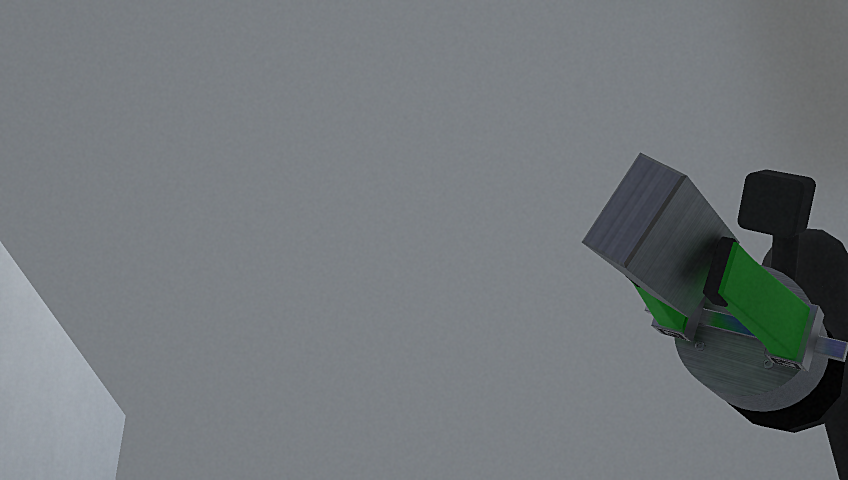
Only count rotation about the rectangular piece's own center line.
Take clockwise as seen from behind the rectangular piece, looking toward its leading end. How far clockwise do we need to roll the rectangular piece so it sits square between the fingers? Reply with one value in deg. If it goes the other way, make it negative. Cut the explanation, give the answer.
17

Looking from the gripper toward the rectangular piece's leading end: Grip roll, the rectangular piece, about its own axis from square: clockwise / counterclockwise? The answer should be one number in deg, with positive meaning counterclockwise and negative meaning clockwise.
17

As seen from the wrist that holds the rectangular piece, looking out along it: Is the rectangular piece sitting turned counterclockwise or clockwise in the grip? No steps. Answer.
Counterclockwise
